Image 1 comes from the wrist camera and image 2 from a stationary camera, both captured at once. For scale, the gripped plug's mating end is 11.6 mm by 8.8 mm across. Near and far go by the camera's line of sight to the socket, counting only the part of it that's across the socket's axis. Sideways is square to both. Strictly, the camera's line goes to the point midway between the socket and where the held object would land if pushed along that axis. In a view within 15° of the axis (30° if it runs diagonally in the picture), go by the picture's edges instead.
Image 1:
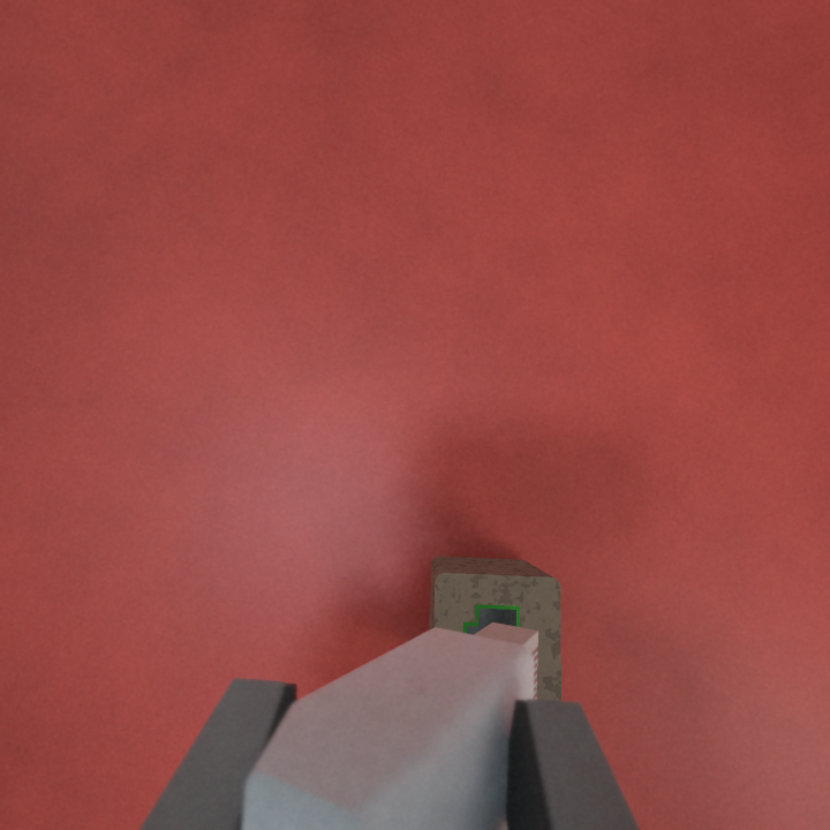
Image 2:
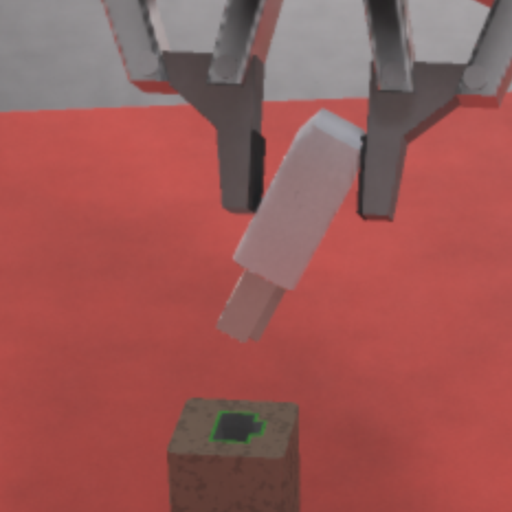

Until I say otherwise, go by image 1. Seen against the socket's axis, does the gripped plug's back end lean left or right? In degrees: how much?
Left, 24 degrees

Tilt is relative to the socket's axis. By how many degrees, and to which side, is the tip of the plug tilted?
24° to the right

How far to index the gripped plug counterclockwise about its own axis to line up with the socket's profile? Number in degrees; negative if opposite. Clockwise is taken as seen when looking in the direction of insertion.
1
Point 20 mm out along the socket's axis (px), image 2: [230, 338]
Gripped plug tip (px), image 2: [234, 325]
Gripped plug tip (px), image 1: [514, 668]
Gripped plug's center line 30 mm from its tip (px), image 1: [416, 769]
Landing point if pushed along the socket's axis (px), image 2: [238, 434]
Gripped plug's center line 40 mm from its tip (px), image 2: [325, 156]
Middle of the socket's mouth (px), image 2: [234, 427]
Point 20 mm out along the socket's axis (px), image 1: [518, 680]

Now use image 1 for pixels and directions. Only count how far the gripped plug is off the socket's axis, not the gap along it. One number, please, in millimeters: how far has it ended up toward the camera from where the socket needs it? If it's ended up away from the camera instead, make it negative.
+3 mm

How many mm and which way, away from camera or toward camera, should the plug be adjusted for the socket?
3 mm away from the camera.
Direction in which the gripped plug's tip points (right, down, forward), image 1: [0.47, 0.12, 0.87]
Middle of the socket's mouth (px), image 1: [497, 642]
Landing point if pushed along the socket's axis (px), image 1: [489, 624]
